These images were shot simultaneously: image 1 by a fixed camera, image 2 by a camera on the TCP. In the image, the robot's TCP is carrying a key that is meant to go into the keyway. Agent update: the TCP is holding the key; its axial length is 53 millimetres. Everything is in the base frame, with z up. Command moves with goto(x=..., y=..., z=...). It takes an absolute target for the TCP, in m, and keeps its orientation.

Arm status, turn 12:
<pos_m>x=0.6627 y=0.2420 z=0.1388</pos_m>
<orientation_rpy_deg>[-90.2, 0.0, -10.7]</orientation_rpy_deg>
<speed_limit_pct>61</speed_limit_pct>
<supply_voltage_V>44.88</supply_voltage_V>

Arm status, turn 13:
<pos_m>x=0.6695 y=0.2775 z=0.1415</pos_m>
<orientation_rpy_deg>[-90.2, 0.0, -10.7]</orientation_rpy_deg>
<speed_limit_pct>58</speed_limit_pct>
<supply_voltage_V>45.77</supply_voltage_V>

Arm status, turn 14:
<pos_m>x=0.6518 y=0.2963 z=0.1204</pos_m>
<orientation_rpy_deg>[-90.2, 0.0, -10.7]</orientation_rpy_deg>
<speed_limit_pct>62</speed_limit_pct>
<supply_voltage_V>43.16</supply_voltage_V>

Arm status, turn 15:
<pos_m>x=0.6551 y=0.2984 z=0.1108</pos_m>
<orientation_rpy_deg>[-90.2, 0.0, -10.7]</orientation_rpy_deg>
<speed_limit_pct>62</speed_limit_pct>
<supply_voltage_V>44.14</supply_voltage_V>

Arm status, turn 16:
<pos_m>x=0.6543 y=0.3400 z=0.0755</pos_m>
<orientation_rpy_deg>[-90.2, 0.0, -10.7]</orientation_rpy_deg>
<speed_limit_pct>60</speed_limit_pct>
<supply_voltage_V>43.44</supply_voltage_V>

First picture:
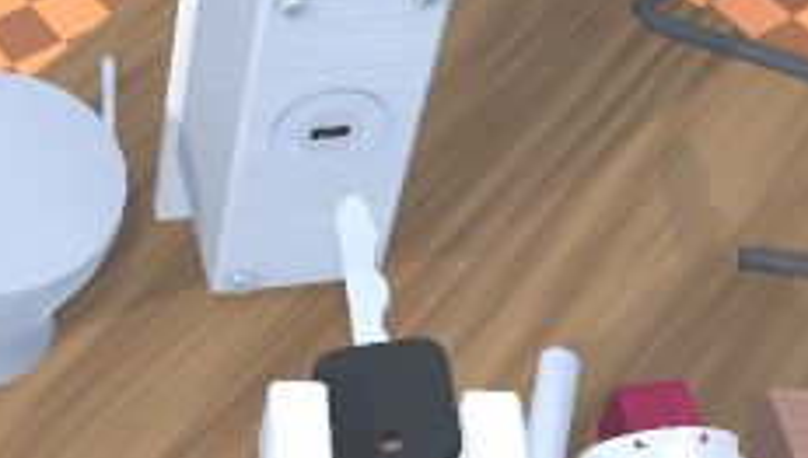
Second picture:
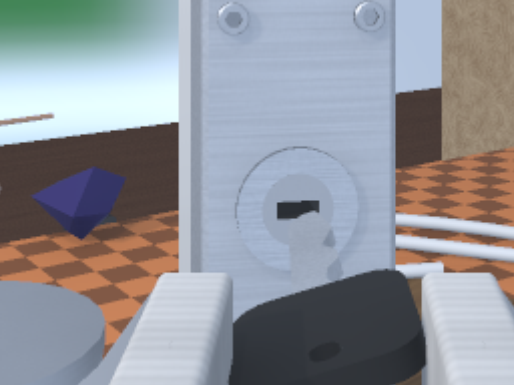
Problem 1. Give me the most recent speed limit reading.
60%
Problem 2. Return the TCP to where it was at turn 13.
goto(x=0.6695, y=0.2775, z=0.1415)
